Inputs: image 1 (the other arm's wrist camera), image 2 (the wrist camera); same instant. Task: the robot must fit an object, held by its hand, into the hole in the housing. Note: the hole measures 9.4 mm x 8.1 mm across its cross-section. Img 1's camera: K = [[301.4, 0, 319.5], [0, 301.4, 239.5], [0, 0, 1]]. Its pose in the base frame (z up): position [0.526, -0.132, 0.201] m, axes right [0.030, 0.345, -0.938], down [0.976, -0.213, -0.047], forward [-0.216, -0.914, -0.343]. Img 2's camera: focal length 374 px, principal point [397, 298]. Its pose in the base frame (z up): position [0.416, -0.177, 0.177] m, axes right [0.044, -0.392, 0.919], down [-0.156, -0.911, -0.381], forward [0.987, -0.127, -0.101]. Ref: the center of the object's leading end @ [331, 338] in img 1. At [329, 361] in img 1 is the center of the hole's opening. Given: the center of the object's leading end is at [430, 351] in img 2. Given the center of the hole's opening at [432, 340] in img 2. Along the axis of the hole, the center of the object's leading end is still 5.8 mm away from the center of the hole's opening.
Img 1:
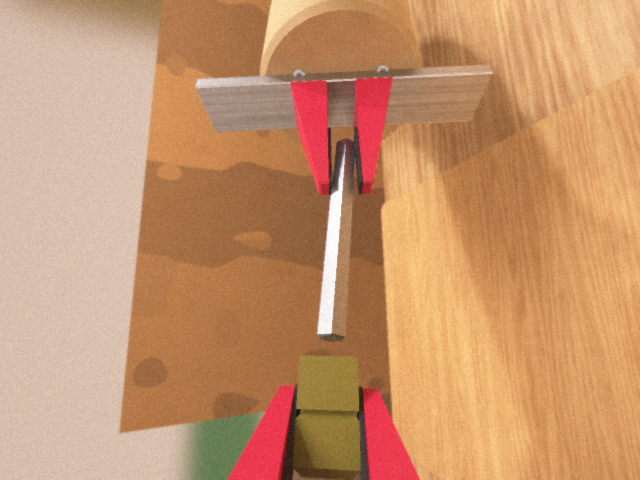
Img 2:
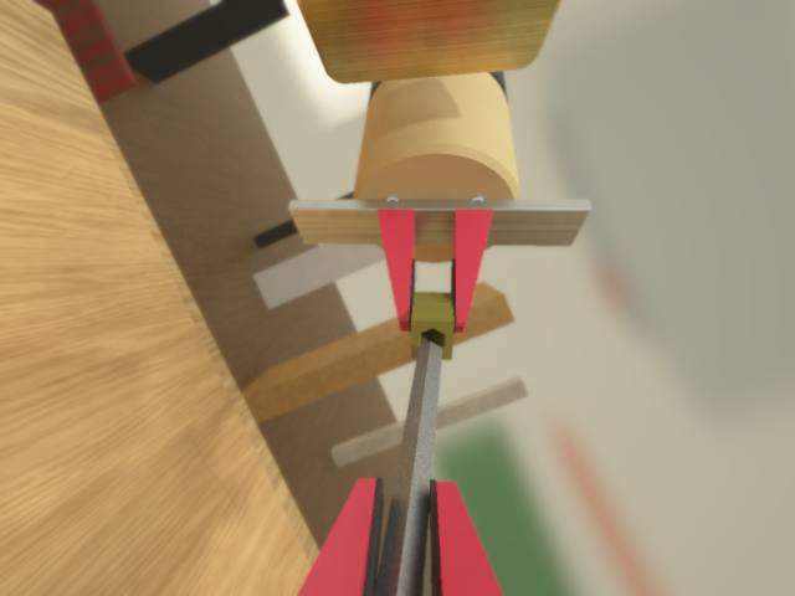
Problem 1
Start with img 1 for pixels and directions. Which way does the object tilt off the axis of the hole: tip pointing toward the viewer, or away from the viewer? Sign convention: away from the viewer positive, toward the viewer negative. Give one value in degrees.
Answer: 0.0
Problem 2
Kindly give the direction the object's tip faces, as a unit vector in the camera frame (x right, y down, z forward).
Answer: [-0.10, 0.86, -0.50]
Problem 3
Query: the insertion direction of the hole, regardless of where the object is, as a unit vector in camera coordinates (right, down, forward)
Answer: [-0.03, 0.87, -0.50]
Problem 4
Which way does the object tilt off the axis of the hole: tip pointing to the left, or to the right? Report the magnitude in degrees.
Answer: 3.7° left
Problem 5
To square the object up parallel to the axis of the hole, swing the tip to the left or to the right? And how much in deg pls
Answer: 3.7° right
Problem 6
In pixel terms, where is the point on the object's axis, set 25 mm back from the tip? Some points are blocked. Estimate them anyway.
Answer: [337, 258]
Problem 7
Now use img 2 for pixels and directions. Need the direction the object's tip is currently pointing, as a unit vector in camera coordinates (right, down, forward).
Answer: [0.15, -0.45, 0.88]
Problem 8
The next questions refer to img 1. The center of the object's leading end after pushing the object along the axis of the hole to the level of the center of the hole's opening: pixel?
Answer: [331, 361]
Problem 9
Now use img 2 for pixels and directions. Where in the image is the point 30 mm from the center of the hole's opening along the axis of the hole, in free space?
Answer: [431, 401]
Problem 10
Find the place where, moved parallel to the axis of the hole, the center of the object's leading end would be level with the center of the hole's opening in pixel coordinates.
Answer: [430, 342]
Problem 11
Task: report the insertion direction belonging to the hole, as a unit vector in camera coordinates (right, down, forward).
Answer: [0.09, -0.45, 0.89]
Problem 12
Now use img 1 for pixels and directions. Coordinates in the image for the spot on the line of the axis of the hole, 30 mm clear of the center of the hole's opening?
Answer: [330, 259]
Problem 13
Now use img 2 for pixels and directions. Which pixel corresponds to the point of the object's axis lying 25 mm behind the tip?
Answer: [423, 405]
